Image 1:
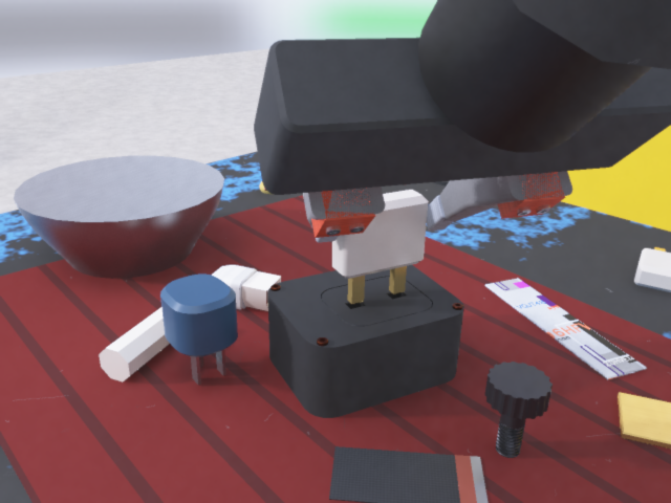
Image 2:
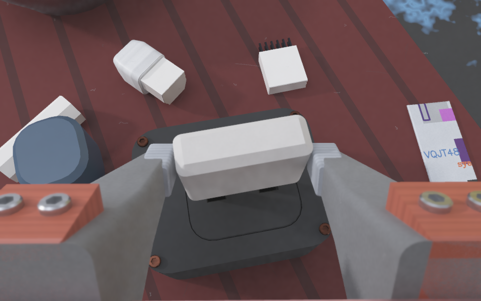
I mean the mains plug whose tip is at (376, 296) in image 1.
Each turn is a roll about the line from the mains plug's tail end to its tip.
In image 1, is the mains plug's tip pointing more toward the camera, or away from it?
Away
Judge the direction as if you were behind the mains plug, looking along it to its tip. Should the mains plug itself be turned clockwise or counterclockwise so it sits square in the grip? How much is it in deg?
10 degrees clockwise
